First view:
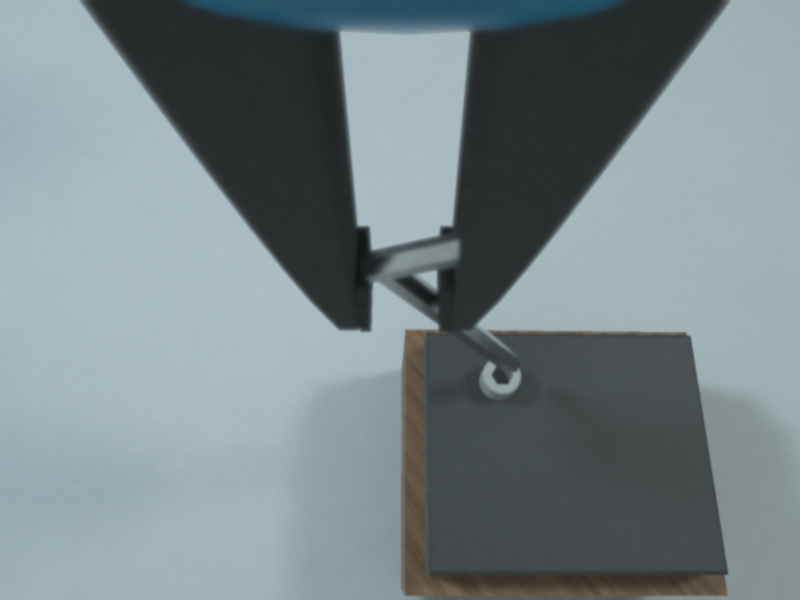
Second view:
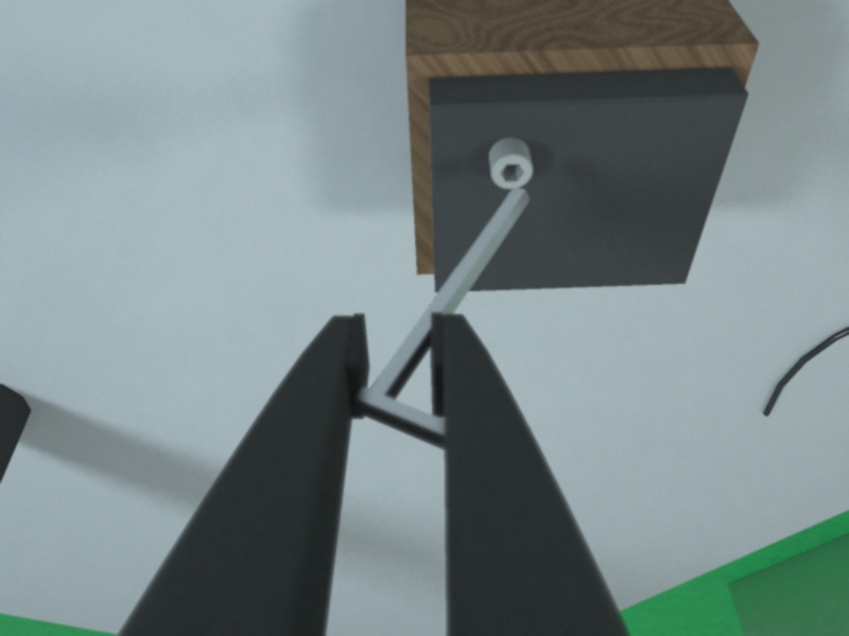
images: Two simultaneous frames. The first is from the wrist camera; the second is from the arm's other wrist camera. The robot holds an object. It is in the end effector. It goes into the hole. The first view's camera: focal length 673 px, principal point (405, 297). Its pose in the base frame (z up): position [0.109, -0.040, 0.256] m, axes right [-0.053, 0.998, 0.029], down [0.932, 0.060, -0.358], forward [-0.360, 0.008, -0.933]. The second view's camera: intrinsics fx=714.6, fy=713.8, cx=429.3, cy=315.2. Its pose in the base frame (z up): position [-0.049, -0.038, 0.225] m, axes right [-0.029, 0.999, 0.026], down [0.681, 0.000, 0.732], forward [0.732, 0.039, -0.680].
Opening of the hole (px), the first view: (502, 375)
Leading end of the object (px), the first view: (511, 363)
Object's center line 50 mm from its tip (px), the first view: (432, 303)
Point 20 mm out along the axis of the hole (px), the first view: (515, 355)
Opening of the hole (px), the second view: (512, 173)
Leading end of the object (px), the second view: (519, 195)
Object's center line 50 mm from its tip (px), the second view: (426, 330)
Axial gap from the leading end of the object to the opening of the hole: 10.1 mm
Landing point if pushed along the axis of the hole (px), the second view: (515, 171)
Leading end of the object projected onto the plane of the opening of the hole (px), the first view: (505, 373)

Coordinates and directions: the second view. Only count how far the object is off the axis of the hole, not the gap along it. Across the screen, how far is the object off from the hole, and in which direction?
0.9 mm to the right

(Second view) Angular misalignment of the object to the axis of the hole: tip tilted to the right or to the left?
Right

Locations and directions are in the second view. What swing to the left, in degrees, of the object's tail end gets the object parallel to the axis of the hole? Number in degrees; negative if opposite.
-28
